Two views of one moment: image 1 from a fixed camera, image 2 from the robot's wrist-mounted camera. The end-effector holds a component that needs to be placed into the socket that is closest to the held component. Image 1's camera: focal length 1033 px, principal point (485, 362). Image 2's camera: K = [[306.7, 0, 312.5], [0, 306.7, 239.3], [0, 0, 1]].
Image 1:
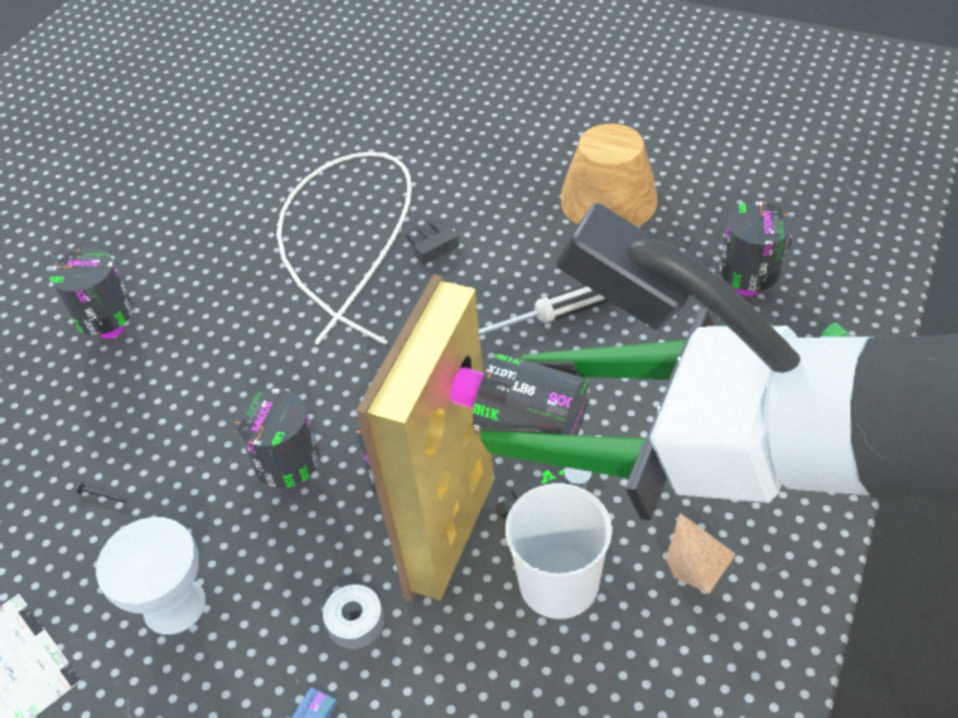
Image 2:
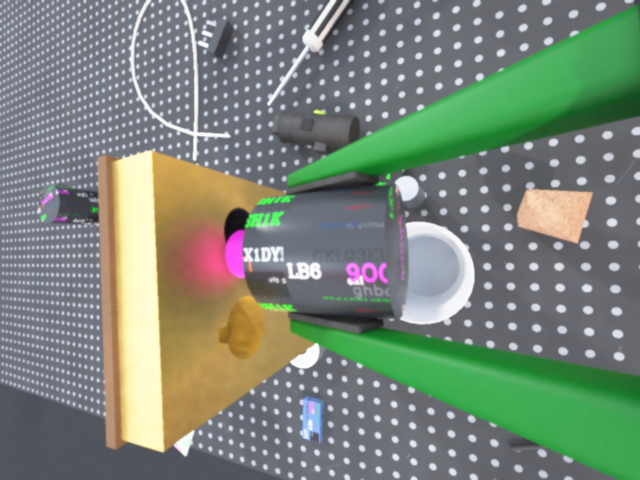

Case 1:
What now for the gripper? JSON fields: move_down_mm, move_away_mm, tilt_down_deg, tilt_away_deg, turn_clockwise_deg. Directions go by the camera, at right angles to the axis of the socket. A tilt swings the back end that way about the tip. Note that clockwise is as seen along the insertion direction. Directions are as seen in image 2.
{"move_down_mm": -9.2, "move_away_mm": 3.1, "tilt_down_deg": -2, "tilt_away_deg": 0, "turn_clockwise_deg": 0}
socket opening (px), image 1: (463, 375)
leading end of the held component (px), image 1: (458, 385)
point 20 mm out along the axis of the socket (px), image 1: (496, 384)
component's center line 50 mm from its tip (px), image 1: (540, 409)
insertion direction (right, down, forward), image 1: [-0.93, -0.24, 0.27]
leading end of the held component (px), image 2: (240, 253)
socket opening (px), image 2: (241, 233)
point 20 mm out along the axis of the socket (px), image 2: (278, 229)
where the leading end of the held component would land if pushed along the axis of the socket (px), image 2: (239, 254)
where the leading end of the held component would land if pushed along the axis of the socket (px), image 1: (457, 384)
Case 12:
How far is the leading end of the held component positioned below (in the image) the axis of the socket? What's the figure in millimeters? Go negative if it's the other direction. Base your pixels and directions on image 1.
+6
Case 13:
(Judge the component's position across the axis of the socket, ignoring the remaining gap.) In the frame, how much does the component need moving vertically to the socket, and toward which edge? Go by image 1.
6 mm, toward the top edge
